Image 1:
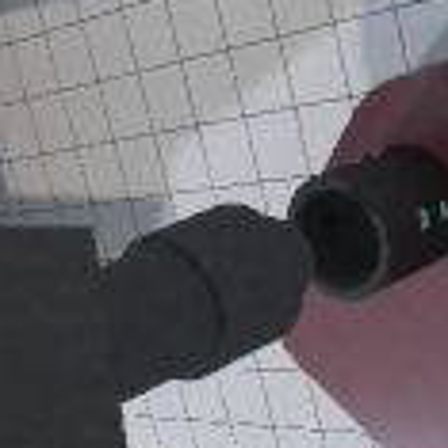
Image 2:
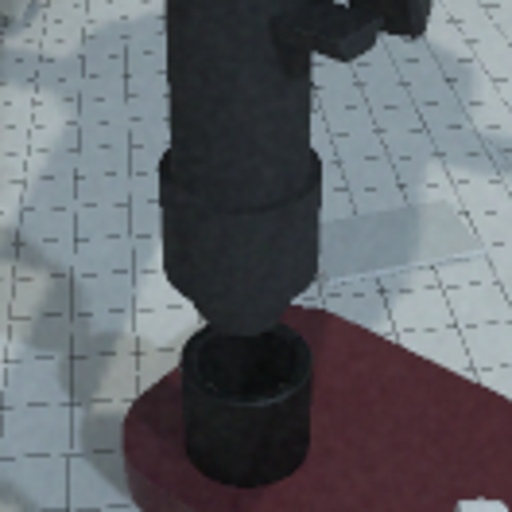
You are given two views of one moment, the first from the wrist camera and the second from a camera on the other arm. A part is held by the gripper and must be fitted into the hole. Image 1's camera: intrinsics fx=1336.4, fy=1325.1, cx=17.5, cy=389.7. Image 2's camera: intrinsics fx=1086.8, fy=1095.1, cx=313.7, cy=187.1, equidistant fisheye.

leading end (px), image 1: (284, 255)
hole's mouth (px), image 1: (335, 239)
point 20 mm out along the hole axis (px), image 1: (227, 289)
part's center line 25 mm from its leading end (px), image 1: (138, 322)
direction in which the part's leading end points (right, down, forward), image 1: [0.77, -0.36, 0.53]
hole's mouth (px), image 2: (246, 357)
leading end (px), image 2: (241, 310)
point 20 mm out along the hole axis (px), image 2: (245, 227)
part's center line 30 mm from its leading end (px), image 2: (239, 87)
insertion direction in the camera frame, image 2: [-0.03, 0.83, 0.55]
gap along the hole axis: 8.5 mm
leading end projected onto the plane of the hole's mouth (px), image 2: (242, 362)
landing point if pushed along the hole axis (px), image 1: (328, 235)

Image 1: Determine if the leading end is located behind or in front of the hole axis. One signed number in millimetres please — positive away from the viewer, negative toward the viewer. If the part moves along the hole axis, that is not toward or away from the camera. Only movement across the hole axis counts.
0.7

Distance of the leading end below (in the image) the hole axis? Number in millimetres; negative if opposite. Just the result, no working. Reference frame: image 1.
-0.8

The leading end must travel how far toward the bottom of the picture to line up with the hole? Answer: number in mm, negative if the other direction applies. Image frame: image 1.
0.8

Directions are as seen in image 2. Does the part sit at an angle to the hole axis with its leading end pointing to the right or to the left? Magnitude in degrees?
0.0°
